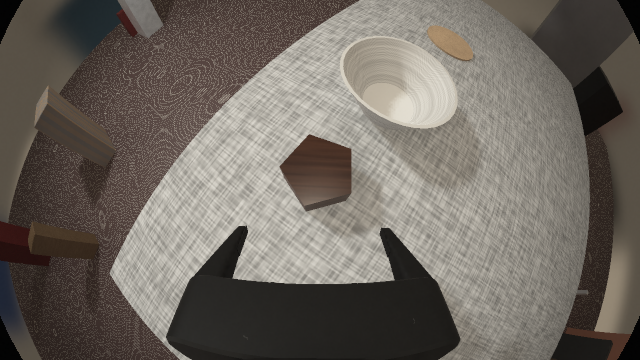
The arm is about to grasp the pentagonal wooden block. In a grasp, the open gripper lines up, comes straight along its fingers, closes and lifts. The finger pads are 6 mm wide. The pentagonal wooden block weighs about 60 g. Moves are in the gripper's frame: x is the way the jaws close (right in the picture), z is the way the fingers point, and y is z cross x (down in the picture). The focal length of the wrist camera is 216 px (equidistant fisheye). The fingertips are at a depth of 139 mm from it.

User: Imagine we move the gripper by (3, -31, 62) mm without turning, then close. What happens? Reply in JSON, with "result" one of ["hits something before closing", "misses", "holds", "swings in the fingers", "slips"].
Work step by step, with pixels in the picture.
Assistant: Open fingertips: (266, 151) and (371, 153)
Their height above the table: 46 mm
Way in: clear.
Between the pads: nothing. They close 13 mm short of it.
Answer: {"result": "misses"}
